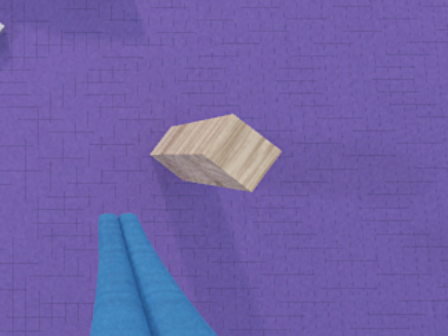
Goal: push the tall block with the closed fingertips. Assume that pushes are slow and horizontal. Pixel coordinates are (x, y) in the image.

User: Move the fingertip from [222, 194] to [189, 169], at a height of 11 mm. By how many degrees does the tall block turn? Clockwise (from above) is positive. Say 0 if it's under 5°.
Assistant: 16
